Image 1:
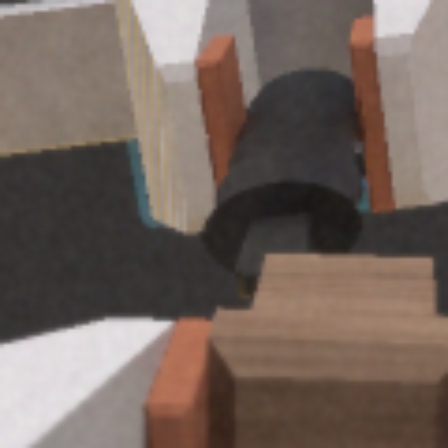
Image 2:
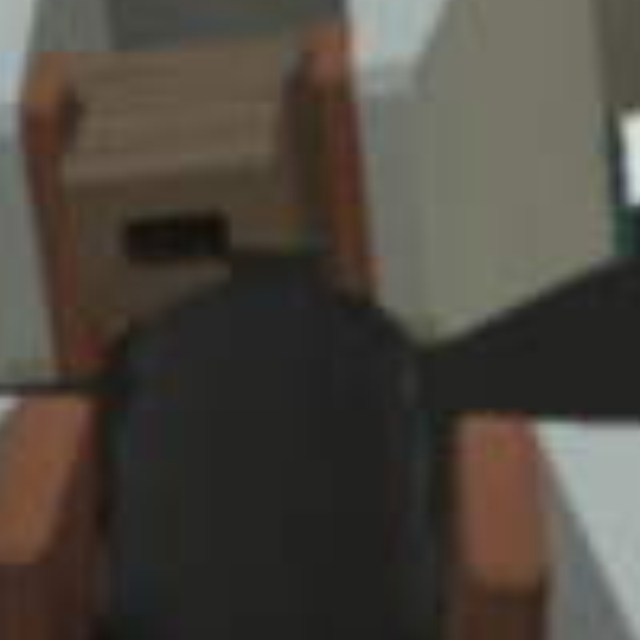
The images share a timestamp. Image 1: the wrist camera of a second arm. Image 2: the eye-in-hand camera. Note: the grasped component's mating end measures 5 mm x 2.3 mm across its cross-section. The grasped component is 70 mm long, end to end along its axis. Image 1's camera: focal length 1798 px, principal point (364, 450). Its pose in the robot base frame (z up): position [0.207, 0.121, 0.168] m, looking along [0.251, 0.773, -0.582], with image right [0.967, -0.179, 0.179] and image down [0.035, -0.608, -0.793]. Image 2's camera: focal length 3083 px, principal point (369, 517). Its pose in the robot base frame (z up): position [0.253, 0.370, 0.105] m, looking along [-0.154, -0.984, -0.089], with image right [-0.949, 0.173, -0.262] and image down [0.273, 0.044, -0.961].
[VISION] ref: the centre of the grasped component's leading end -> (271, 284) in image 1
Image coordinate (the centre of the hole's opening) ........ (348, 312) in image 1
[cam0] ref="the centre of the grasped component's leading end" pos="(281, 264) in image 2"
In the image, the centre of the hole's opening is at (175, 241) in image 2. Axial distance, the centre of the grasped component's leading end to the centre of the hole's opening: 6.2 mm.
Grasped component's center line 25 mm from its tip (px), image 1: (288, 200)
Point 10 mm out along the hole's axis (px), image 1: (352, 270)
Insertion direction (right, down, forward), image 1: [-0.02, 0.37, -0.93]
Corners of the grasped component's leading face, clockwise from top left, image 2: (244, 246), (318, 249), (317, 282), (243, 279)
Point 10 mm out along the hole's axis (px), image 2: (162, 297)
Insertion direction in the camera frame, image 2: [0.00, -0.34, 0.94]
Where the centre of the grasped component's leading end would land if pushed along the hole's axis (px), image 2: (284, 231)
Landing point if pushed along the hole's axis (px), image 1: (264, 311)
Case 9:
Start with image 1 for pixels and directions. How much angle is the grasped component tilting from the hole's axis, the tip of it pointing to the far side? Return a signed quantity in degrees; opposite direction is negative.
-1
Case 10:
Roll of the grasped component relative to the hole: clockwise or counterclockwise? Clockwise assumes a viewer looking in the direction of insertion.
Clockwise
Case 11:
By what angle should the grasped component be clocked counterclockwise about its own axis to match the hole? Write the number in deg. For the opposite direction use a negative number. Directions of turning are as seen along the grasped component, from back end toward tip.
9
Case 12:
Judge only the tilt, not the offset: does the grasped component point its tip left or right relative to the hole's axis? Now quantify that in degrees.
1 degree right
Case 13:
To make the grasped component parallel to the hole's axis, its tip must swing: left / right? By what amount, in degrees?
1 degree left
